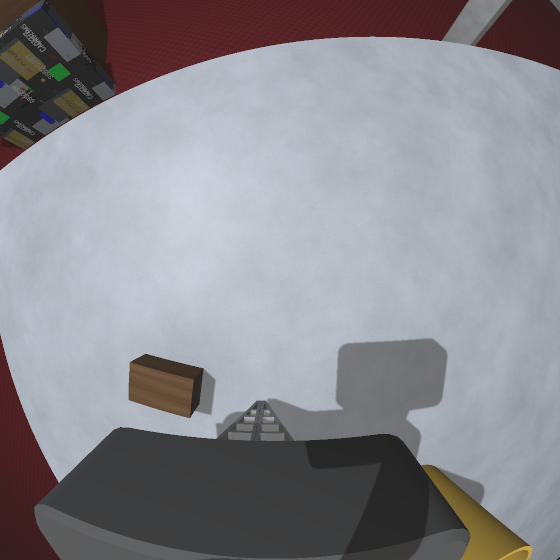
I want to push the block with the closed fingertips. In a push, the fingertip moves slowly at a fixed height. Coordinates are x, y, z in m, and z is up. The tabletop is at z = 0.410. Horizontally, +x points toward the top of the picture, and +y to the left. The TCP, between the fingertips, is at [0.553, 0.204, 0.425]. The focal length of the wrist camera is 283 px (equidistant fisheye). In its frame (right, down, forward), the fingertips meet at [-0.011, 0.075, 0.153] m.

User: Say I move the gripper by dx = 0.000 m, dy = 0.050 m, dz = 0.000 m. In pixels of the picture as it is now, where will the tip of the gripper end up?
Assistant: [180, 404]

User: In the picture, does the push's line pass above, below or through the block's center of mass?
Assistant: Below it

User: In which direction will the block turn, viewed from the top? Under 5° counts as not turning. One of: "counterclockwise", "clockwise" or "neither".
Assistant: clockwise
